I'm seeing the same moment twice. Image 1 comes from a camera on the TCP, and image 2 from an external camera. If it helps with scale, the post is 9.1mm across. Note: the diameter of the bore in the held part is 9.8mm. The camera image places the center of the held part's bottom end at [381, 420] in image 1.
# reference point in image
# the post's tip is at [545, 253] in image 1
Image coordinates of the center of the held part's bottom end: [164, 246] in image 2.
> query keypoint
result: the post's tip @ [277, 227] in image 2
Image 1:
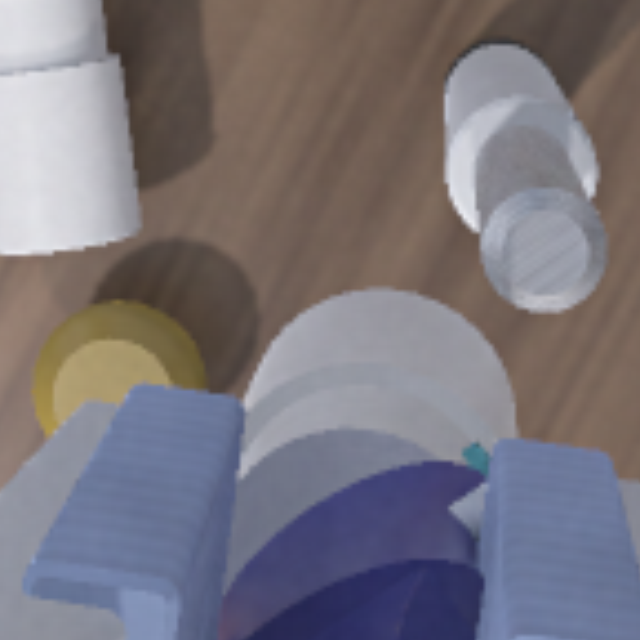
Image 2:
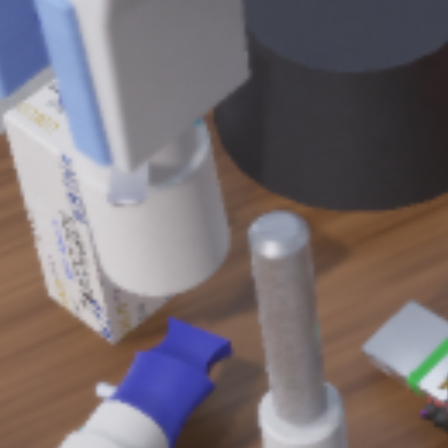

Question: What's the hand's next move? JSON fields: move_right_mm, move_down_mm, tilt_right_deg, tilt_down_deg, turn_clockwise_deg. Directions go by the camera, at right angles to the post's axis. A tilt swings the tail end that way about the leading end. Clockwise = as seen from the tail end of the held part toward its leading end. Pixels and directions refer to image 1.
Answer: {"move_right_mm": 11.6, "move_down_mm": -12.2, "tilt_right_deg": 1, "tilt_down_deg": -2, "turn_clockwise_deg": 0}
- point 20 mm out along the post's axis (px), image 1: [561, 307]
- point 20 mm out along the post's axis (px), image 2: [265, 133]
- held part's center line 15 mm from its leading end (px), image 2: [147, 177]
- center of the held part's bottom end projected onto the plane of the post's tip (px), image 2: [165, 248]
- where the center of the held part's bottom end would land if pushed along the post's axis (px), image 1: [381, 419]
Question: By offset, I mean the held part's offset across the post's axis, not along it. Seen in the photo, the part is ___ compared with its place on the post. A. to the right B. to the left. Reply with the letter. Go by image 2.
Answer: B
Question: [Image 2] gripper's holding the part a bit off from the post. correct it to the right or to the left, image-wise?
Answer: to the right
